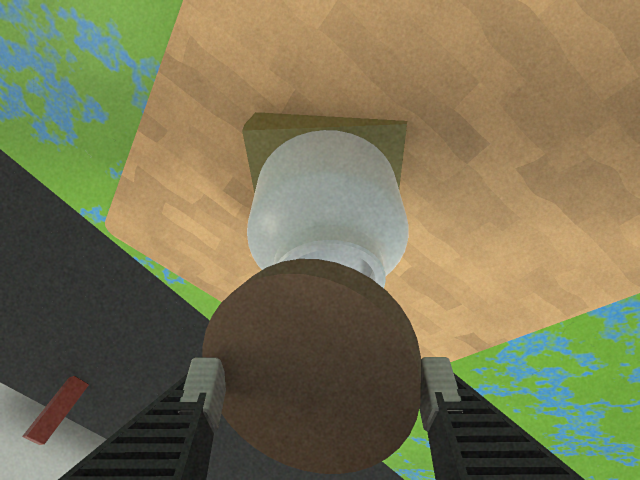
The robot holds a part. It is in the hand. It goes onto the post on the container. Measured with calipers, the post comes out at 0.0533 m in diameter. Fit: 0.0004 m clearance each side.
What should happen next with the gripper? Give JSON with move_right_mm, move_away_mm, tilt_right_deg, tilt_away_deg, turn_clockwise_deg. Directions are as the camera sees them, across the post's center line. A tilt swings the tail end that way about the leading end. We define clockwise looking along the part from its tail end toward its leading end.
{"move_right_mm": 4.7, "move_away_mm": 33.3, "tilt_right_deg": 15, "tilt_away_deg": 26, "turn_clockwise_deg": 0}
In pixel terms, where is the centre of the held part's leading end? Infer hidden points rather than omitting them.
(316, 354)
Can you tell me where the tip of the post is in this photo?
(328, 284)
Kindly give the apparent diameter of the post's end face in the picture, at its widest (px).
110 px
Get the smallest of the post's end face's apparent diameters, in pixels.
74 px
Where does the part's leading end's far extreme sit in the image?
(306, 434)
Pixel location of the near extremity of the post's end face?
(328, 243)
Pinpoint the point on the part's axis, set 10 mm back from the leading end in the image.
(306, 375)
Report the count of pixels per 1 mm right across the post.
2.1
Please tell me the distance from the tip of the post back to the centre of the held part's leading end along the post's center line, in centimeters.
5.7 cm
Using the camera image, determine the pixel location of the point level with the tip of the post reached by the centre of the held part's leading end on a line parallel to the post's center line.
(317, 229)
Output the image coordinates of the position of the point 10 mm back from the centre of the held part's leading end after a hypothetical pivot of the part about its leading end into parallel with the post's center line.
(316, 388)
